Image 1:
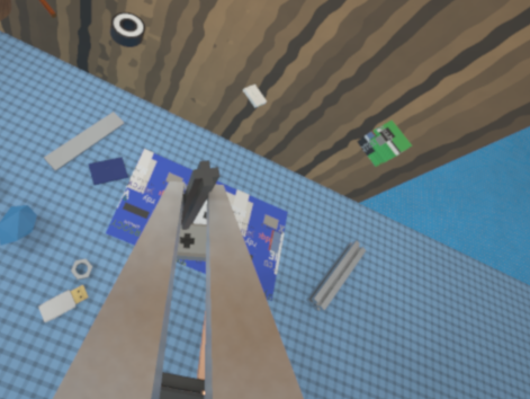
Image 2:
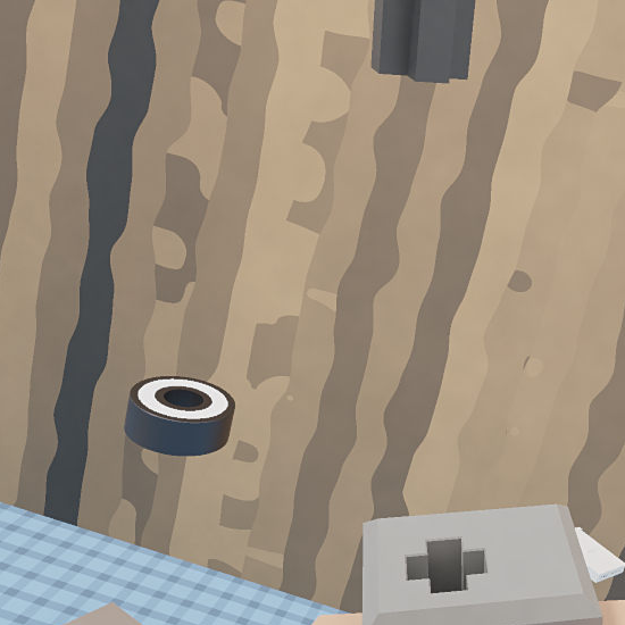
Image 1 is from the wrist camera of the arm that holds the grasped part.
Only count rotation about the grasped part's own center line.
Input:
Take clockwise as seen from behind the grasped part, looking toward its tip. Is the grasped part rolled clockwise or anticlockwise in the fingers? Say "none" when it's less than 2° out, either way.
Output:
Anticlockwise

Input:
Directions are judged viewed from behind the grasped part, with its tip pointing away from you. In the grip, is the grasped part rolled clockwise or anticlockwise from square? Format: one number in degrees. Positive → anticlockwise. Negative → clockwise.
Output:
13
